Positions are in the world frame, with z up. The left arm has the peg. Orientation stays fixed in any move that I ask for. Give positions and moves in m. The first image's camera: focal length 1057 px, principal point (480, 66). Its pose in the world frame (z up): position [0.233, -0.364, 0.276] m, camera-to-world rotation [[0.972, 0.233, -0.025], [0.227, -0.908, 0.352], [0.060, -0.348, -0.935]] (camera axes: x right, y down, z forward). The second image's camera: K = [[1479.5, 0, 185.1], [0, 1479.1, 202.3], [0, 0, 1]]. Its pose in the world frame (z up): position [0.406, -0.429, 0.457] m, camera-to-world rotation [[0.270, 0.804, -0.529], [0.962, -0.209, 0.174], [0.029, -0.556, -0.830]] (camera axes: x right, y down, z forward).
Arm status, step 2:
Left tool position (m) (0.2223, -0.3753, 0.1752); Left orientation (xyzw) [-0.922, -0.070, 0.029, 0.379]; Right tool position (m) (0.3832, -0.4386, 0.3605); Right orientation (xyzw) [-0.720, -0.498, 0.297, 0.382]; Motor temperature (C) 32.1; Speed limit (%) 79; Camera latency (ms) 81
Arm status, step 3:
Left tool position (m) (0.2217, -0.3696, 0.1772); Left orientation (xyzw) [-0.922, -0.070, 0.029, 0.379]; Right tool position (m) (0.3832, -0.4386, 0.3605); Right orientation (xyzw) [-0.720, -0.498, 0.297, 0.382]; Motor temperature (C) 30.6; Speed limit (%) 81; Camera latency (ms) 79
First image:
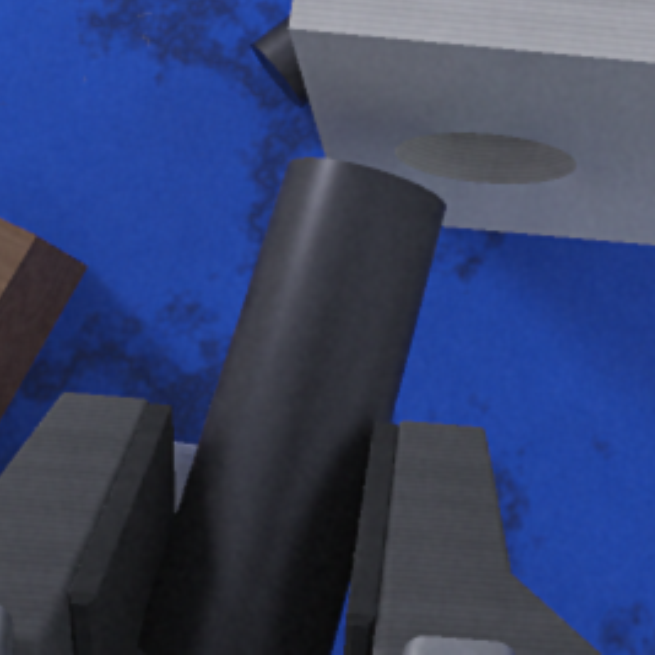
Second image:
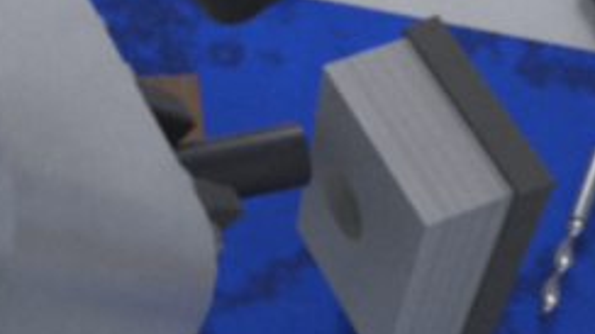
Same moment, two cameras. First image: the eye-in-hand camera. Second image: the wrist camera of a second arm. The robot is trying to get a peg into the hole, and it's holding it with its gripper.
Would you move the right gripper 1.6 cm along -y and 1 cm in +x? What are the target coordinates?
(0.3932, -0.4546, 0.3605)
